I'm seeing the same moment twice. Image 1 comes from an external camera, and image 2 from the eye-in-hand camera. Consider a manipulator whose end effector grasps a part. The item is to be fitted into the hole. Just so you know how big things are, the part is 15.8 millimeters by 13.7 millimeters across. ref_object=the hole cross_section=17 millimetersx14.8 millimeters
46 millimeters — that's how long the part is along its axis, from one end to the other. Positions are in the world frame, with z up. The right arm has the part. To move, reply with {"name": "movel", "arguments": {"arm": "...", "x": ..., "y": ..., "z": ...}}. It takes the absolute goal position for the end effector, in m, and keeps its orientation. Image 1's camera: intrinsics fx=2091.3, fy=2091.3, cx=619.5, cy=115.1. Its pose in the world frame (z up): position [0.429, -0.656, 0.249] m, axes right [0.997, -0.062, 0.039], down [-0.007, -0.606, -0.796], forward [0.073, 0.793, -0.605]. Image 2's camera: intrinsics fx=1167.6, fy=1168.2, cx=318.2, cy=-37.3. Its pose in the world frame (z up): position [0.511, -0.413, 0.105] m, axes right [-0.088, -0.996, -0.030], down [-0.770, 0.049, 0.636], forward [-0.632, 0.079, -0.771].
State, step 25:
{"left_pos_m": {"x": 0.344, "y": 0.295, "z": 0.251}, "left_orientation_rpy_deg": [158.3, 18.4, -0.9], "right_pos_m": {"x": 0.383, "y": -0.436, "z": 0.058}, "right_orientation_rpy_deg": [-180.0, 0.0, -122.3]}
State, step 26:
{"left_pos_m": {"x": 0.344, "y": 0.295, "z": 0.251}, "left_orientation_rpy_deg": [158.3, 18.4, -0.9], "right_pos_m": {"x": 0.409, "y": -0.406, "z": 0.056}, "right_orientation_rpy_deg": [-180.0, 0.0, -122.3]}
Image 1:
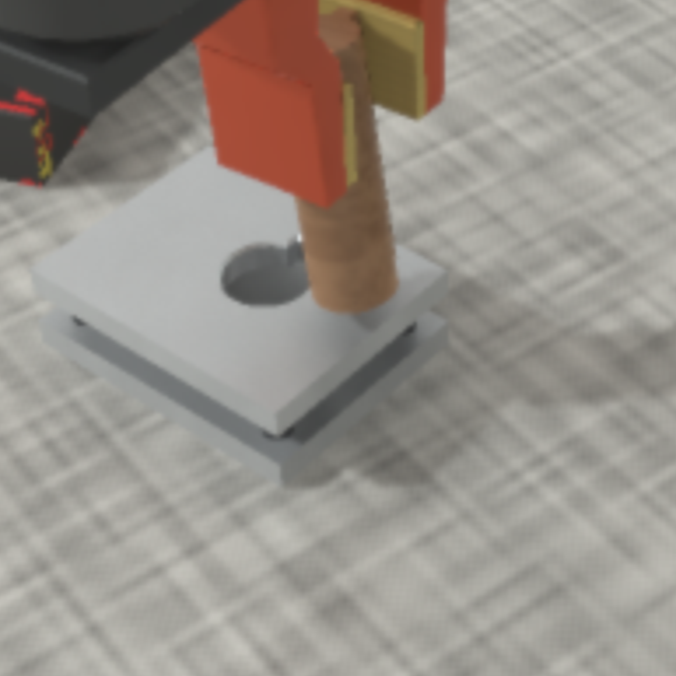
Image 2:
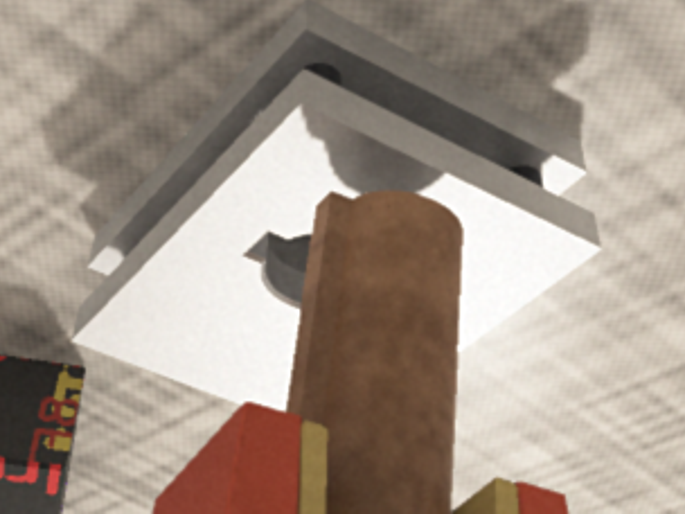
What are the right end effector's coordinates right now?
{"x": 0.409, "y": -0.406, "z": 0.056}
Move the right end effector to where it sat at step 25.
{"name": "movel", "arguments": {"arm": "right", "x": 0.383, "y": -0.436, "z": 0.058}}
